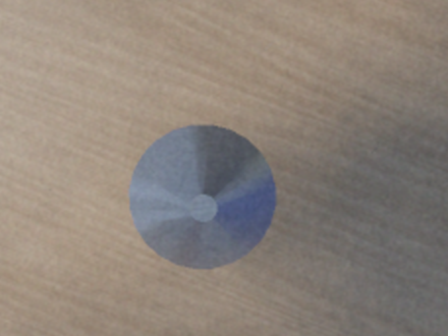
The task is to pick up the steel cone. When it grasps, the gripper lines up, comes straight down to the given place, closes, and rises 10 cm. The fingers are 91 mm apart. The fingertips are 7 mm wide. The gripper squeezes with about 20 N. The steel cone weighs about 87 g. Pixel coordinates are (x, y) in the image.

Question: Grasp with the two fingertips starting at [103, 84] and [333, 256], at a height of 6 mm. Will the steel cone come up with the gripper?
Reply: No.
